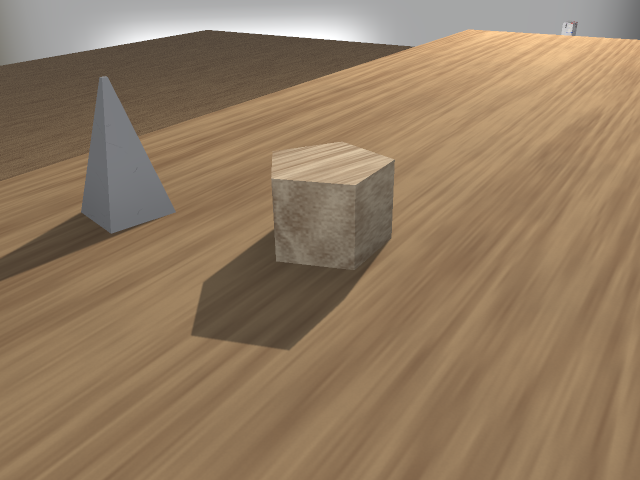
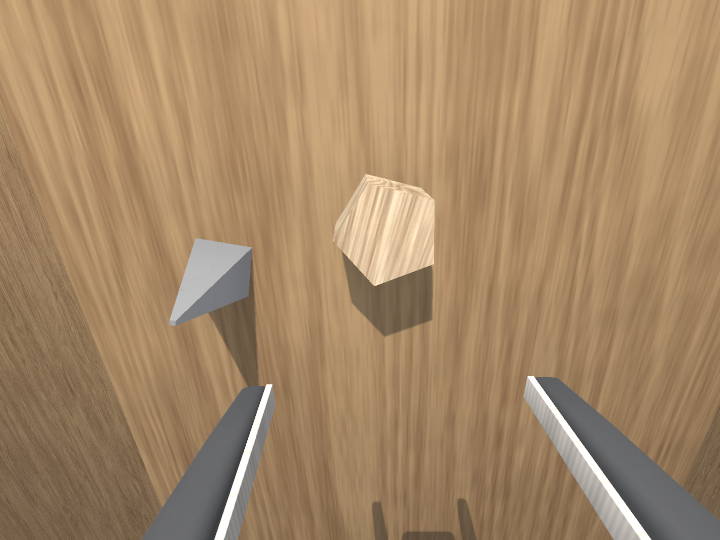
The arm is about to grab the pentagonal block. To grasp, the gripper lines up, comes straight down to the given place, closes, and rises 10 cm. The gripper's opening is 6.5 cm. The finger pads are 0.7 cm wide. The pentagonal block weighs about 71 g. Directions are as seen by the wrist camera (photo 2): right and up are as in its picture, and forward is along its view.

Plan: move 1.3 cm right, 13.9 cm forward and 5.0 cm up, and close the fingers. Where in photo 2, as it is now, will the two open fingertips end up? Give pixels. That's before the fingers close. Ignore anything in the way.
(346, 242) and (445, 240)

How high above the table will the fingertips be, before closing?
2.5 cm

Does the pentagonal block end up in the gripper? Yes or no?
No
